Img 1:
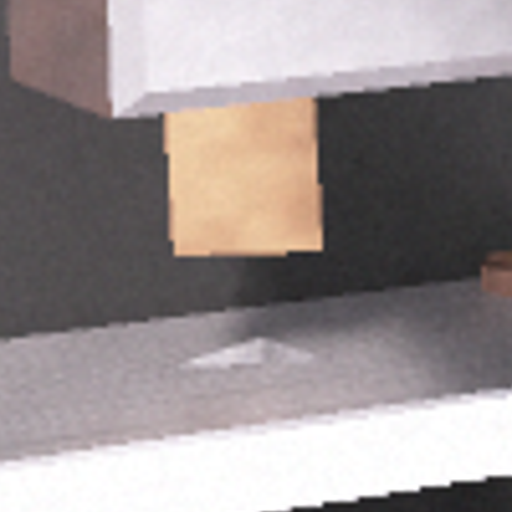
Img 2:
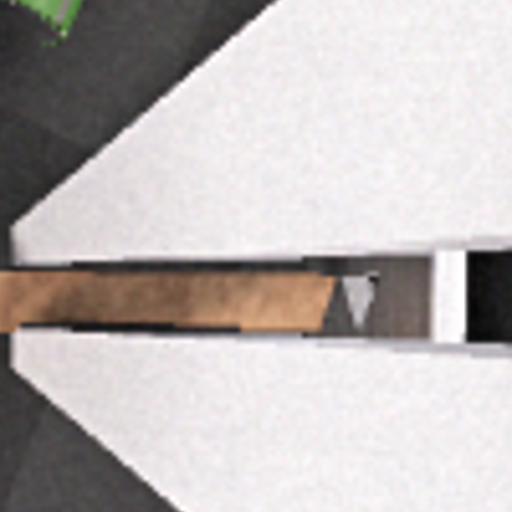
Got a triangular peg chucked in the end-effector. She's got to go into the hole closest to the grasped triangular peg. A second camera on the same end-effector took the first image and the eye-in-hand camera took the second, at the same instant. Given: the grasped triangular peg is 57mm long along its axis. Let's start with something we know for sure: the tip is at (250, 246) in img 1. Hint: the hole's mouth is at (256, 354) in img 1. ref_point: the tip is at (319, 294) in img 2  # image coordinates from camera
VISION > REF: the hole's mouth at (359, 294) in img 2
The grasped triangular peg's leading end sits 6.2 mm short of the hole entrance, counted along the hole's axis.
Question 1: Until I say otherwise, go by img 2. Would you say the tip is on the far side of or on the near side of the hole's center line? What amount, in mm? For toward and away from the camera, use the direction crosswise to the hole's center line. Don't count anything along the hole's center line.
0.0 mm
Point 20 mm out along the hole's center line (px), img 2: (225, 293)
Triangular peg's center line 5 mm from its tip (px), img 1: (245, 158)
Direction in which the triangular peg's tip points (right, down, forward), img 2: [0.95, 0.00, 0.32]
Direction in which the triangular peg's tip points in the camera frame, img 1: [0.06, 1.00, -0.05]
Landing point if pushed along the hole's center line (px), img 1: (256, 354)
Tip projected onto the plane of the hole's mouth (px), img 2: (359, 294)
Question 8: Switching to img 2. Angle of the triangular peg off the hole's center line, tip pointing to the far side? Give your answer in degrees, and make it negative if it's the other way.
0
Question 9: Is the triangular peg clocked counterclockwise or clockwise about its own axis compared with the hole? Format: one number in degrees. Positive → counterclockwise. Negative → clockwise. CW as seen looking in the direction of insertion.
0
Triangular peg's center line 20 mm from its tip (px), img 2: (183, 293)
